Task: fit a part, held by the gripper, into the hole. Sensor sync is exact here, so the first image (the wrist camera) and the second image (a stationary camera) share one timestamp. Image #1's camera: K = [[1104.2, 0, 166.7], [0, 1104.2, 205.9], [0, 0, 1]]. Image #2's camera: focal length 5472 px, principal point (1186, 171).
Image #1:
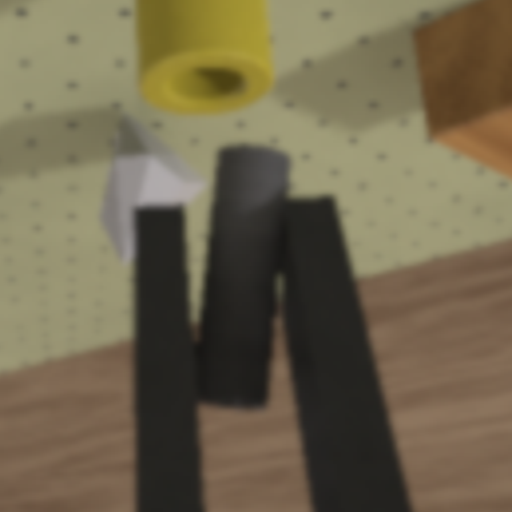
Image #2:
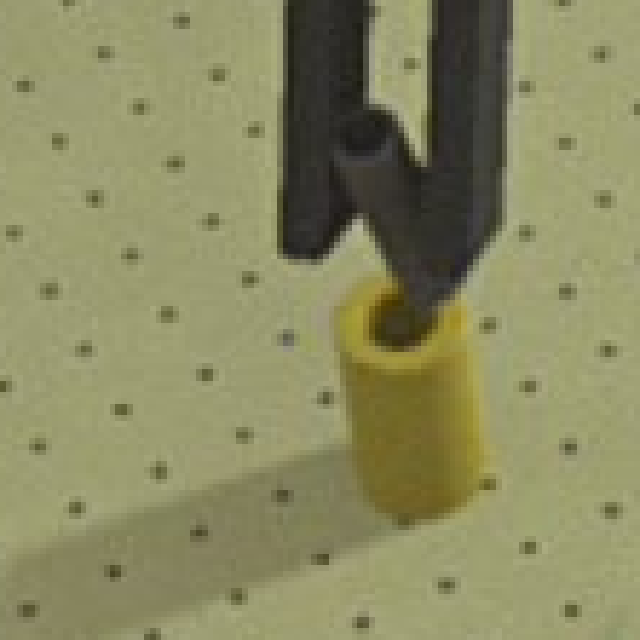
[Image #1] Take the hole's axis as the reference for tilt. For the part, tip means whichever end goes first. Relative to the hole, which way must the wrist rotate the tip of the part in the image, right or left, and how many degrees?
Left, 9.9 degrees

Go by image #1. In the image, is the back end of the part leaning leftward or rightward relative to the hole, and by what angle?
Leftward, 9.9°

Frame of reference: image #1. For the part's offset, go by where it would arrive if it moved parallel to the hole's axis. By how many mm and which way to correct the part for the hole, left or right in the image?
5 mm left

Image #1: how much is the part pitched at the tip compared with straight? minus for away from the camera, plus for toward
+5.5°
